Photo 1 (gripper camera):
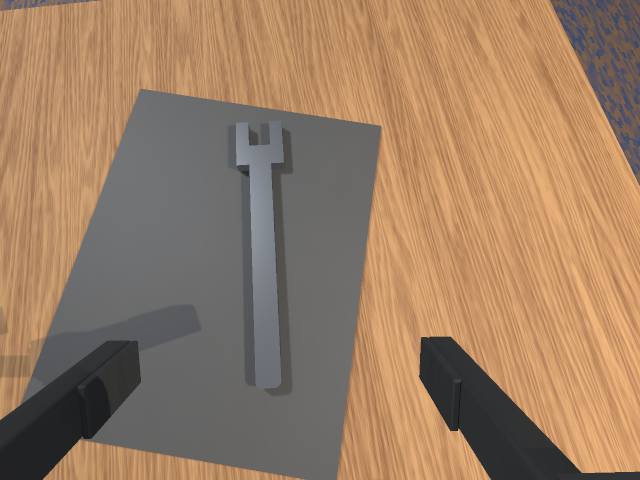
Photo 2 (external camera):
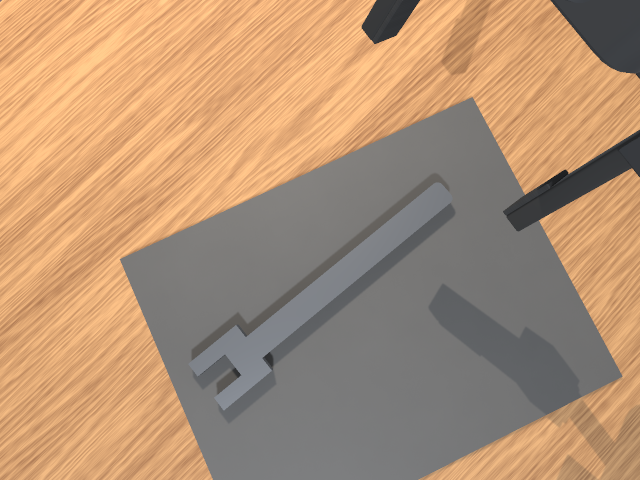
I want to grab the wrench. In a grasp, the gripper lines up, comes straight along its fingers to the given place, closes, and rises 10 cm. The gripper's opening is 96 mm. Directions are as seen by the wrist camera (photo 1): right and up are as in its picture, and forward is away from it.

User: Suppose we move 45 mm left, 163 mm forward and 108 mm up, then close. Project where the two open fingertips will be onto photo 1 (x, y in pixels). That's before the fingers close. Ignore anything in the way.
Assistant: (190, 158) and (308, 158)

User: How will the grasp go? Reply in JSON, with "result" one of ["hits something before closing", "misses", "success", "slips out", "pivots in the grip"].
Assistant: {"result": "misses"}

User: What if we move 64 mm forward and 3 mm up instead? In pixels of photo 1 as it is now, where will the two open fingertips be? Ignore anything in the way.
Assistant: (204, 312) and (384, 310)
